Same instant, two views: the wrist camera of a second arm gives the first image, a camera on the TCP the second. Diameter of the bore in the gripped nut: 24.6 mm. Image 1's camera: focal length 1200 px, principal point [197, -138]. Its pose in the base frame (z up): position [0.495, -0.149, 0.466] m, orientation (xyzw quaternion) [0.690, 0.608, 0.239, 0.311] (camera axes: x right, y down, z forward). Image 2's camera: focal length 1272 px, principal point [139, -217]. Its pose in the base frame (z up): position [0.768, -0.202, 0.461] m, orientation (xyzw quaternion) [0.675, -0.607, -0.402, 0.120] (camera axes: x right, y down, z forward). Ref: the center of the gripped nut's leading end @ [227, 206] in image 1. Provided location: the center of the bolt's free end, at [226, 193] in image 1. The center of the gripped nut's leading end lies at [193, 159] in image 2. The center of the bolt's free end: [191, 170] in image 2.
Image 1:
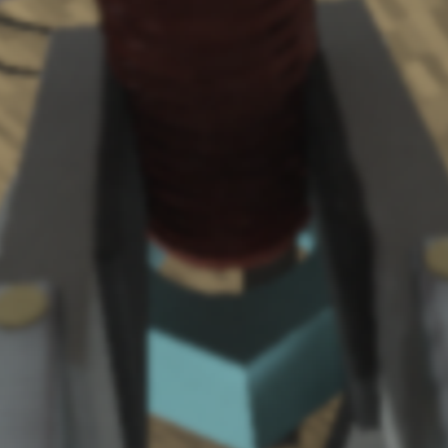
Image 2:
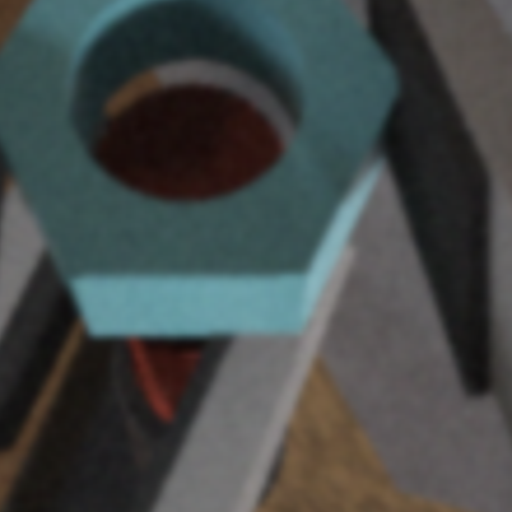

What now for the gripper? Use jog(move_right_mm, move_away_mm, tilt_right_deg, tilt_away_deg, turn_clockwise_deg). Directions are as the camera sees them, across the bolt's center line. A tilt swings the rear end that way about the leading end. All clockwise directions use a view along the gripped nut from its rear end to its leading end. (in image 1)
jog(0.2, -0.2, 0, 1, 0)
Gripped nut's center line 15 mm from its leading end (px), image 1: [235, 274]
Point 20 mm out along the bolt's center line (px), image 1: [236, 282]
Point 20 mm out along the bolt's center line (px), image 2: [186, 98]
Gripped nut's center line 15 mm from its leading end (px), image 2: [187, 106]
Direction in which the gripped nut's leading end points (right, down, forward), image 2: [0.07, 0.61, 0.79]
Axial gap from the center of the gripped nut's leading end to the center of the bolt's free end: 3.2 mm
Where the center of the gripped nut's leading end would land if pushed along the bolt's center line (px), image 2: [193, 169]
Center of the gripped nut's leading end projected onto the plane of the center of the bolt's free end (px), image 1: [225, 191]
